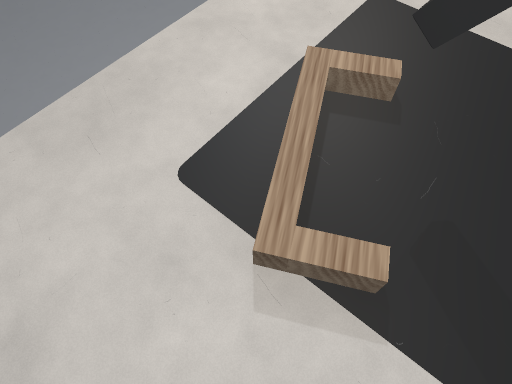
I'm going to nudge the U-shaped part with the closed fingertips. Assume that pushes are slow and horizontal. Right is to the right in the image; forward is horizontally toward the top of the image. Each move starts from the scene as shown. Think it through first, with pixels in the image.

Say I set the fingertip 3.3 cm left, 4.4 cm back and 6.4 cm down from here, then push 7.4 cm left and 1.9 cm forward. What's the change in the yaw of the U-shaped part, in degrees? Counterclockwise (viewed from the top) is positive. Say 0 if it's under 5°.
Center of mass: [317, 146]
Path: [351, 164] to [230, 140]
Looking along the push, its line passes 0.8 cm left of the center of mass.
Pushing on the left turns it clockwise.
Answer: -28

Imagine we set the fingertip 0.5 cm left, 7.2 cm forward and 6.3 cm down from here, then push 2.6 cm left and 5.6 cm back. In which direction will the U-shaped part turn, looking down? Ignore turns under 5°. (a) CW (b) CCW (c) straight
Center of mass: [317, 146]
Path: [368, 39] to [342, 92]
Looking along the push, its line passes 0.1 cm right of the center of mass.
That leaves almost no lever to turn it.
Answer: c

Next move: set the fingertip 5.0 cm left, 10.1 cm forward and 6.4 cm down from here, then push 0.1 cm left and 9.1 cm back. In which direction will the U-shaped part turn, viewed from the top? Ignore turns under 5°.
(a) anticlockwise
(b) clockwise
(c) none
Center of mass: [317, 146]
Path: [307, 17] to [314, 100]
Looking along the push, its line passes 0.1 cm left of the center of mass.
That leaves almost no lever to turn it.
Answer: c

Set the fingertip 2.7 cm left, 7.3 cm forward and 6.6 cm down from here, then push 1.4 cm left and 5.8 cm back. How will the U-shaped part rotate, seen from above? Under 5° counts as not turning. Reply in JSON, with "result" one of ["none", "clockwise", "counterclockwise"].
Center of mass: [317, 146]
Path: [338, 41] to [327, 95]
The line of the push goes through the center of mass.
That leaves almost no lever to turn it.
Answer: {"result": "none"}
